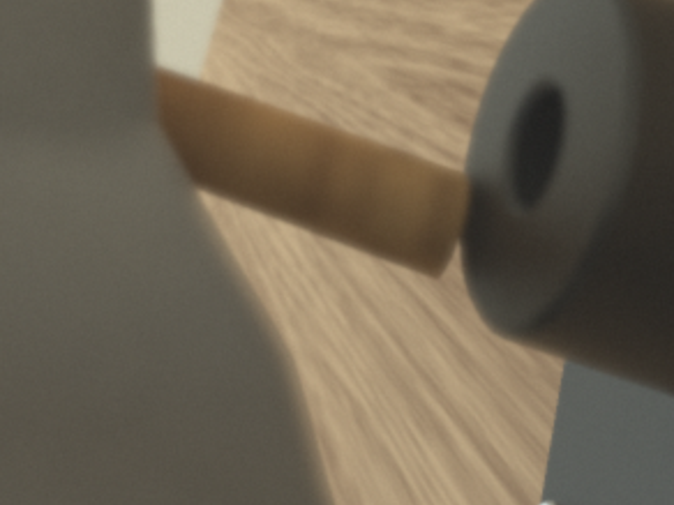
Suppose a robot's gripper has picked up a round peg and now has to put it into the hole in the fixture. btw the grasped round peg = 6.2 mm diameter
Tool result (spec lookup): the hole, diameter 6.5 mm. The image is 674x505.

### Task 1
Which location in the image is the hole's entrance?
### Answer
(532, 145)
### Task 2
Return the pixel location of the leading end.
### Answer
(448, 225)
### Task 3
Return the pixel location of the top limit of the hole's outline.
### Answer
(547, 83)
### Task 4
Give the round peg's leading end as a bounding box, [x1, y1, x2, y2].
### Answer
[430, 173, 468, 278]
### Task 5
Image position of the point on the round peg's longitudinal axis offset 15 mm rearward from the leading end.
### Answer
(192, 131)
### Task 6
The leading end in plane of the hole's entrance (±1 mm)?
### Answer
Yes
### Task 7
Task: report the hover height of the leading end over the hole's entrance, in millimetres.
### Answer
0.5 mm
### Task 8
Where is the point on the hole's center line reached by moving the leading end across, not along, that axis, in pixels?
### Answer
(522, 142)
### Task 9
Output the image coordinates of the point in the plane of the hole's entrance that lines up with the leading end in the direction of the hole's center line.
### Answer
(457, 228)
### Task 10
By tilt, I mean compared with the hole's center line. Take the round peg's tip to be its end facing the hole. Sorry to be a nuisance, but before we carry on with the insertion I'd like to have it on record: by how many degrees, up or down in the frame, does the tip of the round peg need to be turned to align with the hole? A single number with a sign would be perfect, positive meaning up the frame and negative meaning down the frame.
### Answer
+2°
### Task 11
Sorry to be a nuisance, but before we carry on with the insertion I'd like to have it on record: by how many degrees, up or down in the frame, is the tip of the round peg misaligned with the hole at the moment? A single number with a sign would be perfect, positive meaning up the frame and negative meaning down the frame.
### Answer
-2°
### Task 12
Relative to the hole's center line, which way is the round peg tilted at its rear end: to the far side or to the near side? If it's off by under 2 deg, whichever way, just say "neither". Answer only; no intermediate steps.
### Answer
Far side
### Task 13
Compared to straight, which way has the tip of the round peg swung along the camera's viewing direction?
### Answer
Toward the camera
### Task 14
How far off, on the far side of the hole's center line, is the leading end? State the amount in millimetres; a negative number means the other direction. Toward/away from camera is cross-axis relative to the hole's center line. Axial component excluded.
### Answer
+7.6
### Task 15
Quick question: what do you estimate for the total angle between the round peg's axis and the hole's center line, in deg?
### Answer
6 deg
